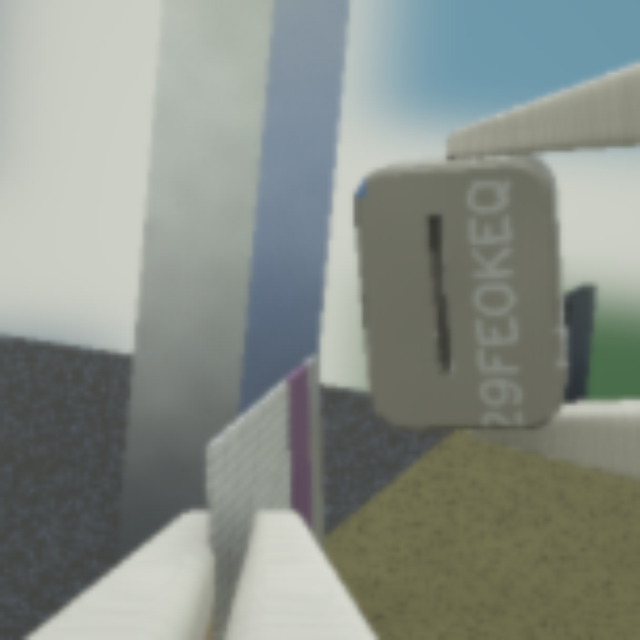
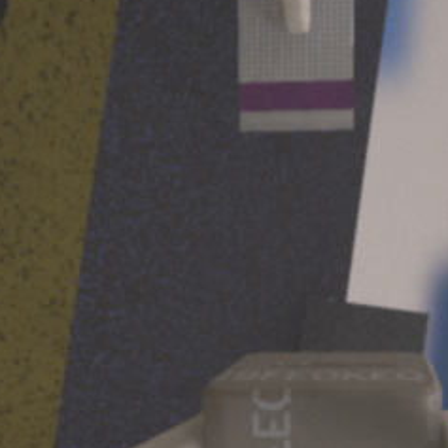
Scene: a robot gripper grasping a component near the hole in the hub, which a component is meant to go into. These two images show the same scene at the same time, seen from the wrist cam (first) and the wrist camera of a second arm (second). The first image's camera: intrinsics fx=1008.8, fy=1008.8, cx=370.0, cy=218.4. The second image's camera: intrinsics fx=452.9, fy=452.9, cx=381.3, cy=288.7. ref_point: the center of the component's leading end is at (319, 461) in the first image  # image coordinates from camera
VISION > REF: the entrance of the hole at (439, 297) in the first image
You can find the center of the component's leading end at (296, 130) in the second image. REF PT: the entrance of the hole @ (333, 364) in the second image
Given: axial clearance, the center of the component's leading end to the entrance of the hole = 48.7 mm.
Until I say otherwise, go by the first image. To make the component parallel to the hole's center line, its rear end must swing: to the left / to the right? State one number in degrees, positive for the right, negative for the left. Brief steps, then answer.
Leading end at (319, 461)
20 mm back along its center line: (252, 541)
If it were straight, that would be at (260, 541)
The difference has a component of 7.9 px to the left
At about 10.49 px/mm, that's 7.9 / 10.49 = 0.8 mm
Its rear end leans asin(0.8 / 20) = 2° that way, so its leading end points to the right
Answer: 2
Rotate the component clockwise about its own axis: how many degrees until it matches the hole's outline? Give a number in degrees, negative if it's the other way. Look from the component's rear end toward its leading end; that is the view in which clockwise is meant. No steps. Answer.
-4
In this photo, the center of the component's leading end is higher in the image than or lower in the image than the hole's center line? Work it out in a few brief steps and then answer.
Leading end at (319, 461), hole at (439, 297)
Gap along the axis ≈ 48.7 mm
Pushed straight in, it lands at (402, 349)
Its miss has a component of 54.0 px toward the bottom of the picture
Scale that way ≈ 6.28 px/mm
Offset = 54.0 / 6.28 = 8.6 mm
Answer: lower
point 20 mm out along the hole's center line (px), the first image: (416, 327)
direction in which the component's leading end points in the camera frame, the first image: [0.26, -0.13, 0.96]
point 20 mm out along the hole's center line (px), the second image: (332, 267)
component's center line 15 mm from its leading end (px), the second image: (295, 57)
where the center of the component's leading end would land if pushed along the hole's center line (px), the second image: (299, 357)
